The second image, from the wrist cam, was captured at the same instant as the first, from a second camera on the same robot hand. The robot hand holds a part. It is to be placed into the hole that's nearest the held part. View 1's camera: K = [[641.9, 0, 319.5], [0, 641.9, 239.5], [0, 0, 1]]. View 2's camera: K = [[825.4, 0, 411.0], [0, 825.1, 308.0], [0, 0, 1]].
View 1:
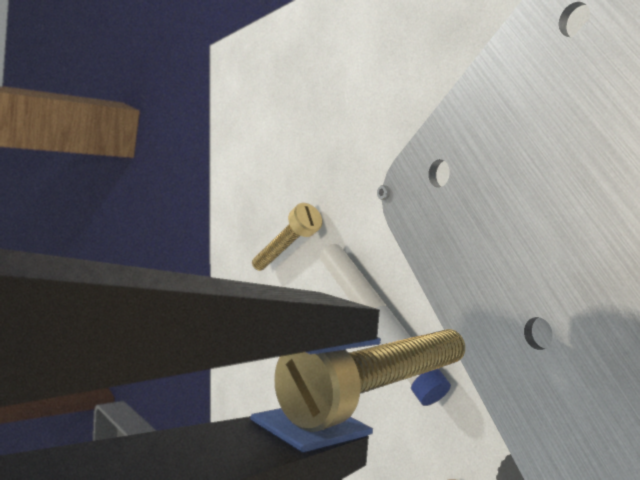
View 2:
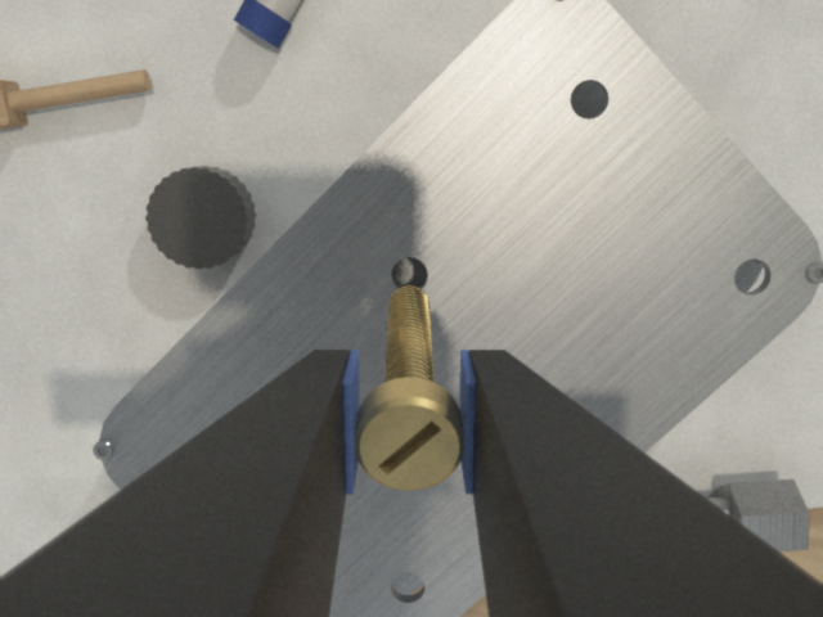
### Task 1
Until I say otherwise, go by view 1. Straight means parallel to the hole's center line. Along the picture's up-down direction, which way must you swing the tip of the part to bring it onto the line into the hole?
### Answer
Downward
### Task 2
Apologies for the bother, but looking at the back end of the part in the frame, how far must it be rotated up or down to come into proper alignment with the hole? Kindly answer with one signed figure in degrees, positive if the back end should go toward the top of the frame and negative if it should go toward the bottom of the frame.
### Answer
+4°
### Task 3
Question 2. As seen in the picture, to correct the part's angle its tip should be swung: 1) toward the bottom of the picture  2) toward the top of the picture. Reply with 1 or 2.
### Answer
1
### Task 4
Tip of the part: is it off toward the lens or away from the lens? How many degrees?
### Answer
Away from the lens, 11°
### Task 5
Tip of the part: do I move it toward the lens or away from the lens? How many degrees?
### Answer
Toward the lens, 11°
